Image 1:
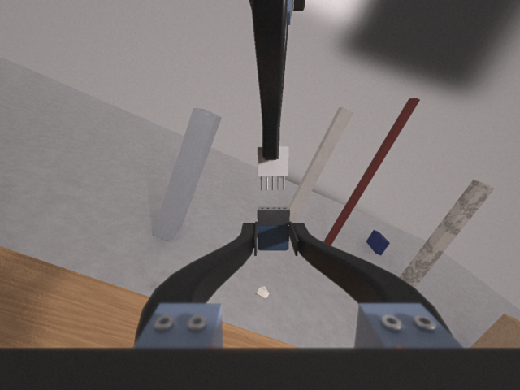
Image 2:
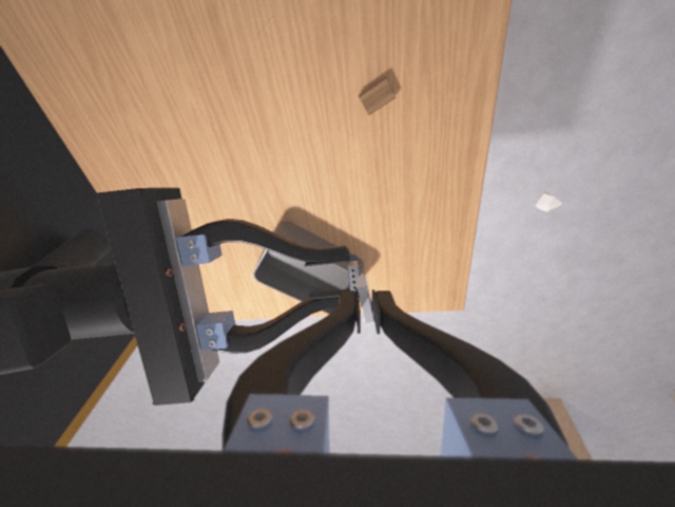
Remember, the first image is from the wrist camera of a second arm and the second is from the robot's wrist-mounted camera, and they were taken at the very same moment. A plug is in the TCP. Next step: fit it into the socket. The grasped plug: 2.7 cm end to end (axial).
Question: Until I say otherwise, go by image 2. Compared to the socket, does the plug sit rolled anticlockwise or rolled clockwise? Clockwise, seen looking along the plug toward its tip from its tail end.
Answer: Anticlockwise
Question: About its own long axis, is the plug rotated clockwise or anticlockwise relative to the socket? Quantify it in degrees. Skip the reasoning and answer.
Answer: Anticlockwise, 6.9°
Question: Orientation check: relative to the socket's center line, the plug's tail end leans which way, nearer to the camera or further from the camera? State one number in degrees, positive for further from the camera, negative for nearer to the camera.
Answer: -0.7
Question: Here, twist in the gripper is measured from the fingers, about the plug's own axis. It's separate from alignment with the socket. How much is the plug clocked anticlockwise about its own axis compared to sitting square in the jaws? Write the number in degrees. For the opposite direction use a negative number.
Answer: 12.7
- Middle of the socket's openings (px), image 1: (273, 208)
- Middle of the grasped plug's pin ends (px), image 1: (272, 189)
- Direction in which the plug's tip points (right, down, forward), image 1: [0.01, 0.96, 0.28]
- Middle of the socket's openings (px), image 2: (354, 282)
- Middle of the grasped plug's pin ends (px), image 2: (364, 286)
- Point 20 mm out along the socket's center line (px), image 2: (355, 294)
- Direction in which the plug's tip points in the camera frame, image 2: [0.07, -0.21, 0.97]
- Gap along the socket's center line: 10.5 mm
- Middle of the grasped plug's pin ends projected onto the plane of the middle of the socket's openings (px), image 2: (363, 280)
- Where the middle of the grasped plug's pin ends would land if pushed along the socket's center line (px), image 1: (272, 205)
